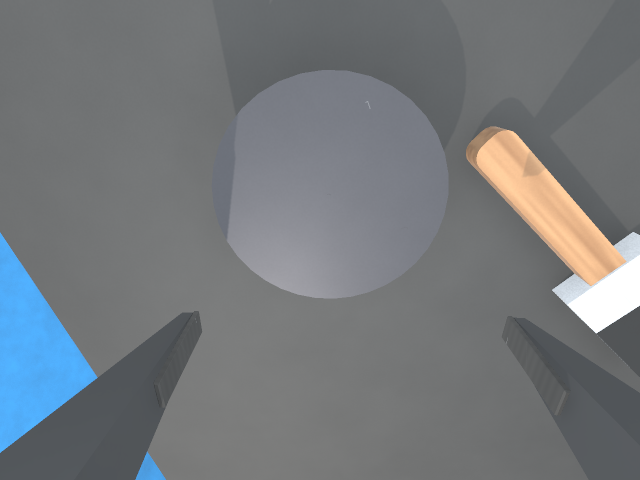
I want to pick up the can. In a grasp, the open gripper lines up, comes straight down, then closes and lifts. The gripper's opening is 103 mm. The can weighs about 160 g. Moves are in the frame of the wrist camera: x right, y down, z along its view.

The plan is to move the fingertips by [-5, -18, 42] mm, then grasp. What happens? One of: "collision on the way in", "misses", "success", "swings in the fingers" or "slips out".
slips out

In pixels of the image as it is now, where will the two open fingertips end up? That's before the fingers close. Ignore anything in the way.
[220, 260] and [444, 263]

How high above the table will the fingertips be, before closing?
14 mm

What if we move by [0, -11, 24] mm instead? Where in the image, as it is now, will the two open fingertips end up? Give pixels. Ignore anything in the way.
[221, 281] and [472, 285]

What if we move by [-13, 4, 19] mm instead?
[183, 321] and [445, 325]

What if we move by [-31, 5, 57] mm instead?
[178, 304] and [383, 307]

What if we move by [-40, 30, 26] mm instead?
[125, 378] and [373, 383]

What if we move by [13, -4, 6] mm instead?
[242, 304] and [531, 309]

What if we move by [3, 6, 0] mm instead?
[208, 339] and [511, 344]

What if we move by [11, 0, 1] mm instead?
[234, 320] and [534, 325]
